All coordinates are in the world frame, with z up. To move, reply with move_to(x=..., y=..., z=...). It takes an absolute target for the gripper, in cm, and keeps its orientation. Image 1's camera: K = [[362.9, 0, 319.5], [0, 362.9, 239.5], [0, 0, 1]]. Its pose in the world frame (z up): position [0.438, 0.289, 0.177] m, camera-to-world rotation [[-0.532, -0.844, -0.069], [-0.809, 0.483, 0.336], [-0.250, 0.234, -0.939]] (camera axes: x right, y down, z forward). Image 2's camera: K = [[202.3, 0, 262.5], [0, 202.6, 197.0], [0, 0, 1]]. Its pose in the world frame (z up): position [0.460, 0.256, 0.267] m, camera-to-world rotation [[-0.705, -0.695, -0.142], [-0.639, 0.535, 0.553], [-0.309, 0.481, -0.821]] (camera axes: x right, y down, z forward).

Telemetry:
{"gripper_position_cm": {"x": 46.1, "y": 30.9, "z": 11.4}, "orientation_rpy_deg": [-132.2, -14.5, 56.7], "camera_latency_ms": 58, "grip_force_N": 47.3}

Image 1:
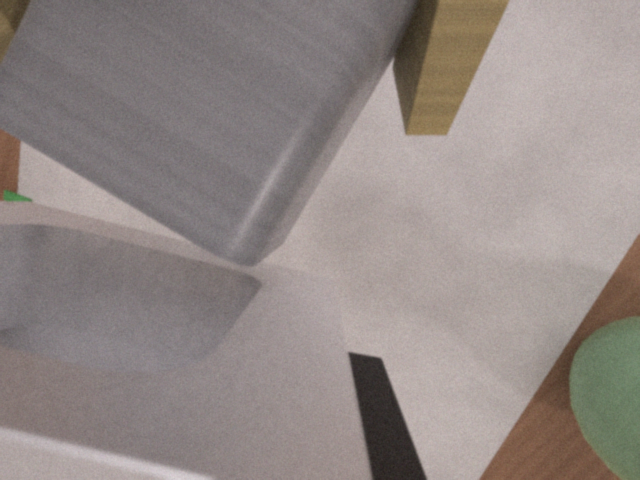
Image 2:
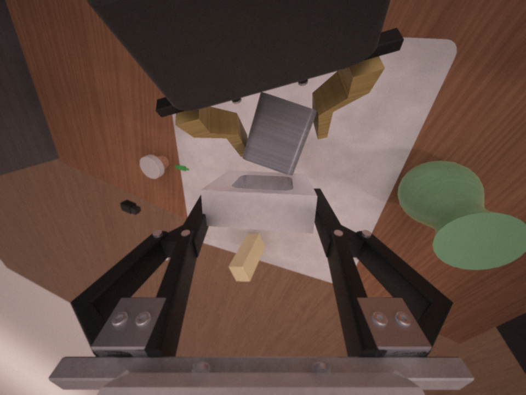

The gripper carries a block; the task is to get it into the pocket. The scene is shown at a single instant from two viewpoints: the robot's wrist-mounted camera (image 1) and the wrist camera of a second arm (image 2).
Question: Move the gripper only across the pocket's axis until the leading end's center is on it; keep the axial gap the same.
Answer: move_to(x=46.3, y=30.6, z=12.9)
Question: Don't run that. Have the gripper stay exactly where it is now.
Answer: move_to(x=46.1, y=30.9, z=11.4)
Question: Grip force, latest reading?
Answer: 47.3 N
